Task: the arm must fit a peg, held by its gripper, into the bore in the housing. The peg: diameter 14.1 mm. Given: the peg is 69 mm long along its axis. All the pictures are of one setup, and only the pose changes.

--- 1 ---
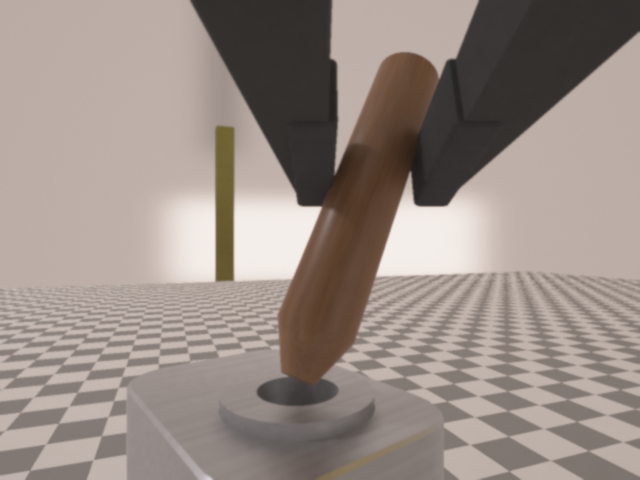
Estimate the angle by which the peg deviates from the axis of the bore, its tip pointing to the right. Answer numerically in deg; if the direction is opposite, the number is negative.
-21

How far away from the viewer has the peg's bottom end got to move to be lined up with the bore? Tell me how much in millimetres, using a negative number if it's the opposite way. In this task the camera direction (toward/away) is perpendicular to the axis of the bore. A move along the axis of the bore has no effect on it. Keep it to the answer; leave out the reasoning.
4.2

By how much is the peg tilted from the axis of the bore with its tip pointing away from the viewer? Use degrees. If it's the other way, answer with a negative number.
-22
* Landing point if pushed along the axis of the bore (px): (297, 398)

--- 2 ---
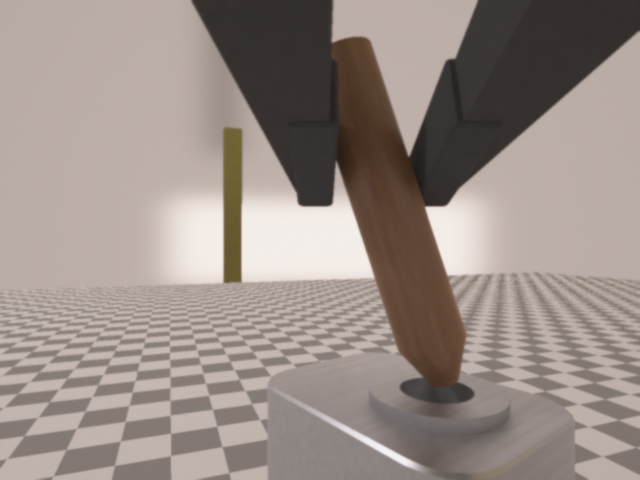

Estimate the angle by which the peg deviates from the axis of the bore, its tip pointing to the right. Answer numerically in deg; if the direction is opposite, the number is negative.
17

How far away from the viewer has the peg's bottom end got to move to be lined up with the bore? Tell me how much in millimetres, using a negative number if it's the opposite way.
-2.4
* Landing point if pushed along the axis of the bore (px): (444, 386)

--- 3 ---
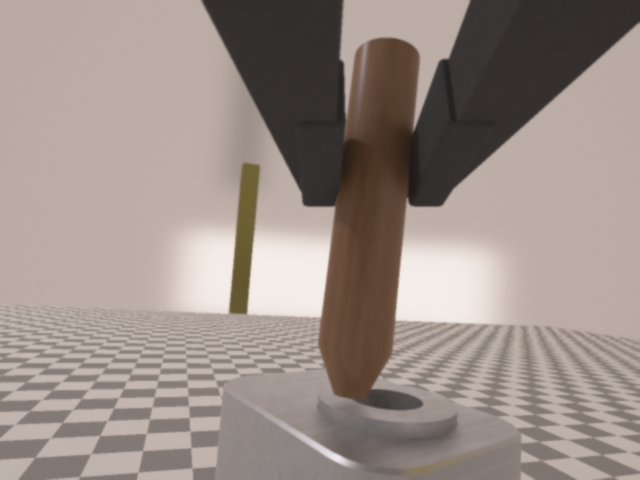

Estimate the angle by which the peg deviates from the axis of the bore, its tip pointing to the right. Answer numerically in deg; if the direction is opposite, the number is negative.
-3

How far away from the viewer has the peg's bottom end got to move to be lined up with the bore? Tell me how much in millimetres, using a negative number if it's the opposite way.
5.9

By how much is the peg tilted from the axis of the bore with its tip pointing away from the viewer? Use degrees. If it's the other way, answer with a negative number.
-5
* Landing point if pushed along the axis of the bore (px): (348, 403)

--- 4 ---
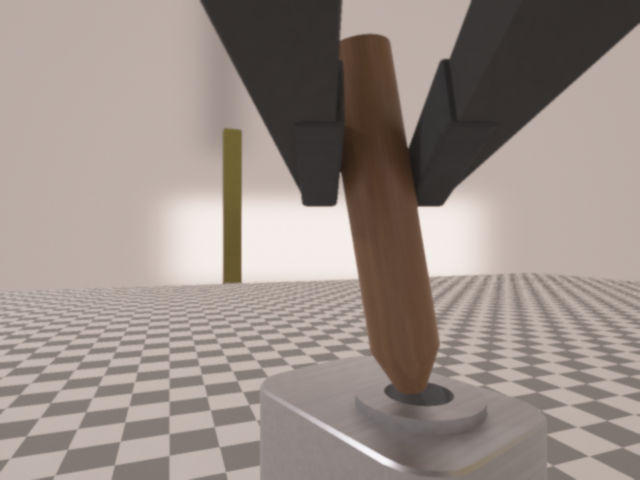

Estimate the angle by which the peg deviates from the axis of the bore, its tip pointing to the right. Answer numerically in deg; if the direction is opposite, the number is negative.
9

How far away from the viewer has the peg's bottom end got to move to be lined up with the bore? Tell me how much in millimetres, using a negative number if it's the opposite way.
2.9

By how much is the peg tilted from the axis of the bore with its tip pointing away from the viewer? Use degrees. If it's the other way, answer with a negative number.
2
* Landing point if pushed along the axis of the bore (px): (411, 397)

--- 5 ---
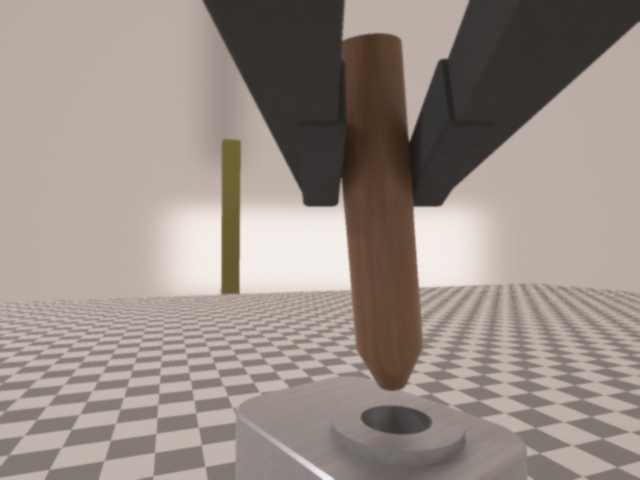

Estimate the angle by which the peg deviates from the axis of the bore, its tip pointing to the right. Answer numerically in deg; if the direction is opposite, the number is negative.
4

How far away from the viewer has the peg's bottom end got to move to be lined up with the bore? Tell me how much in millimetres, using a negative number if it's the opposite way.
-3.9

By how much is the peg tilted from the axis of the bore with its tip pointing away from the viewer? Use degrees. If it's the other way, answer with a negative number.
8
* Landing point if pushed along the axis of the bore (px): (392, 410)
